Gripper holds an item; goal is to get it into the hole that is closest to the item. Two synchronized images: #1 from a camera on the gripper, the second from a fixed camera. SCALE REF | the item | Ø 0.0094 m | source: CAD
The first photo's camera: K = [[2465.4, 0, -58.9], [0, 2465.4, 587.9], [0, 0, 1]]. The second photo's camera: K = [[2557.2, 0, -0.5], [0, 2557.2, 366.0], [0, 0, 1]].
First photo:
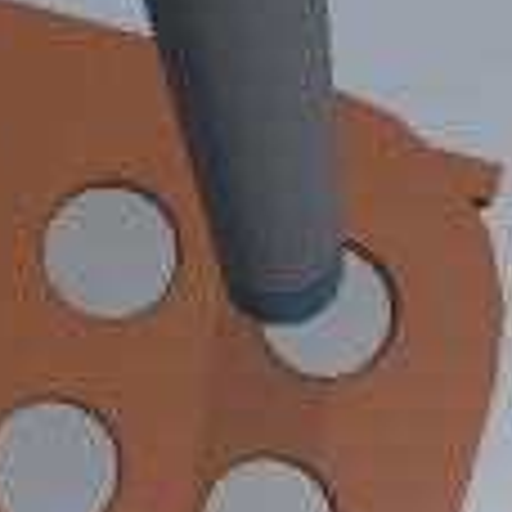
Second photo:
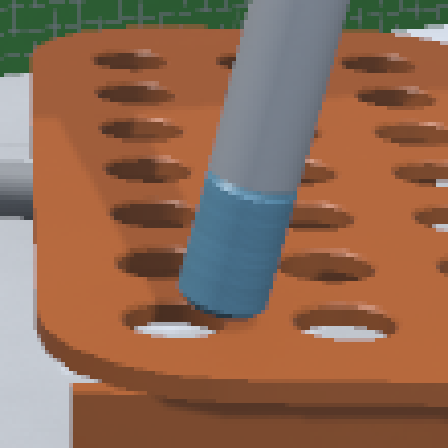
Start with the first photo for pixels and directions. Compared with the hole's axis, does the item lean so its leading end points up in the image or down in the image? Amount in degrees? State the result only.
Down, 6 degrees
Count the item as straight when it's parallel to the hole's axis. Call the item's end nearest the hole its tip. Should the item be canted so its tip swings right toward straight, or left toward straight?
Left
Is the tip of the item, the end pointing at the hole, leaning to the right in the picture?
Yes
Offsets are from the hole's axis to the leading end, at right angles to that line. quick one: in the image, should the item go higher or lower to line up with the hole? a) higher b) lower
b
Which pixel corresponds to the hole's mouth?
[328, 308]
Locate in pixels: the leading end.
[283, 270]
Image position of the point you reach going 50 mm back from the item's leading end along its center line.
[250, 79]
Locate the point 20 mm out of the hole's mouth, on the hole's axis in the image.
[370, 280]
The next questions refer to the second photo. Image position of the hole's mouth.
[174, 318]
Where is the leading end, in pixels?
[220, 303]
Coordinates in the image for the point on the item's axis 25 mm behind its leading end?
[280, 76]
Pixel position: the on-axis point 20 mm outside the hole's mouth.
[182, 132]
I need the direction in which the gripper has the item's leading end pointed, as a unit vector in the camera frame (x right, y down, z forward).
[-0.20, 0.89, 0.41]
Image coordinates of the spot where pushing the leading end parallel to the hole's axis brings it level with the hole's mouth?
[219, 324]
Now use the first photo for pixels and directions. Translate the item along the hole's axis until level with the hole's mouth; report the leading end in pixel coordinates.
[279, 273]
